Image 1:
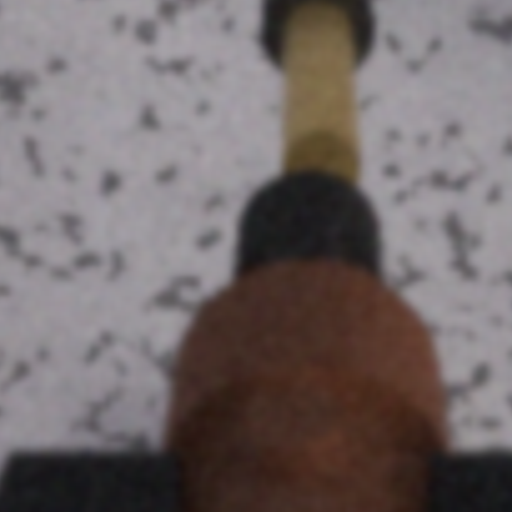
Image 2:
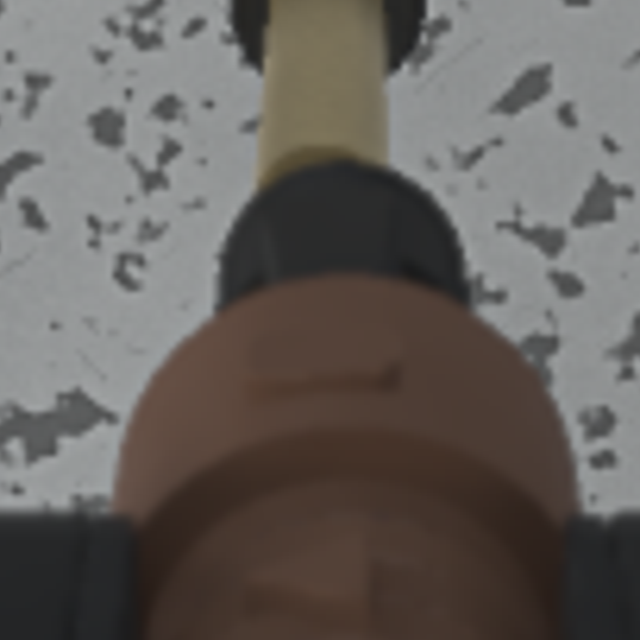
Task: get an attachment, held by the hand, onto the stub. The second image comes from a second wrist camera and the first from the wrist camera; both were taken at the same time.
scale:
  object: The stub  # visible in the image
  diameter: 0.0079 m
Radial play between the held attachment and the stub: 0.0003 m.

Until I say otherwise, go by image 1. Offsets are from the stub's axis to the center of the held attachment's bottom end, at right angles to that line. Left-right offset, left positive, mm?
1 mm
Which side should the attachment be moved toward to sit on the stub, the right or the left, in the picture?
right
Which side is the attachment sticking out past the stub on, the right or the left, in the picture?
left
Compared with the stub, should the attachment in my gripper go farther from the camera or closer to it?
It should go closer to the camera.
